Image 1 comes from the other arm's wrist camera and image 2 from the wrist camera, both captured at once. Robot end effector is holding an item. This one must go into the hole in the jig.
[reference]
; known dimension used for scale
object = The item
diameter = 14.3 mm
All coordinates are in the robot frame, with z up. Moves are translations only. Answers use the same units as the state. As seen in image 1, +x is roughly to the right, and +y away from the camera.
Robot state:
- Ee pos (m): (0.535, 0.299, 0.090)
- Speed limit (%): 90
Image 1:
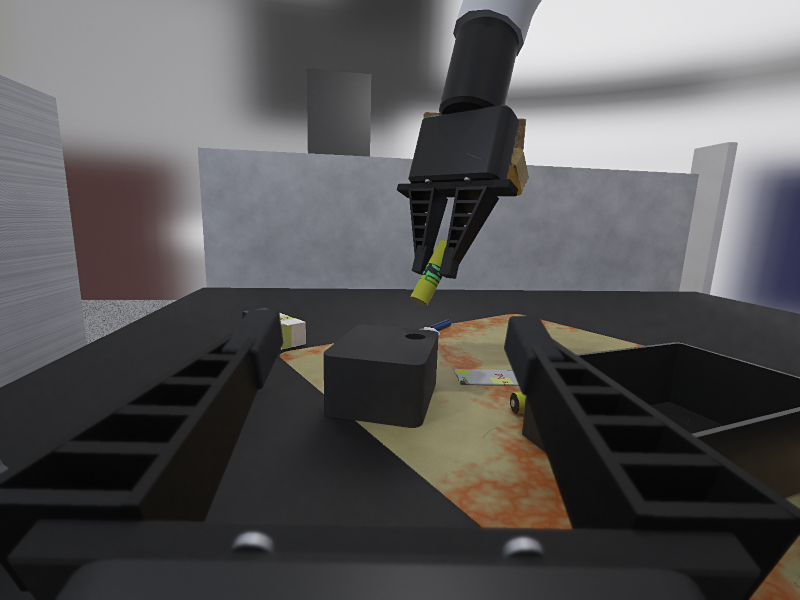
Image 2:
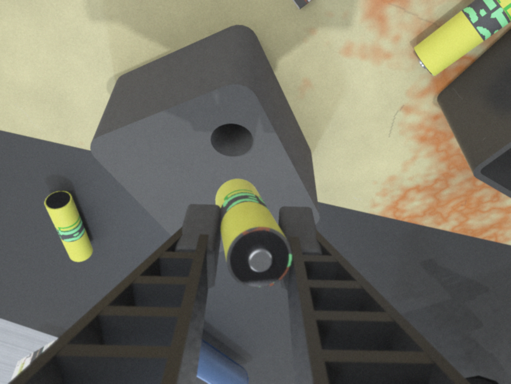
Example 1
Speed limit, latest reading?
90%
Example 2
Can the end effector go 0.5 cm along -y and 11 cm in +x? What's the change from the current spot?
(0.110, -0.005, 0.000)
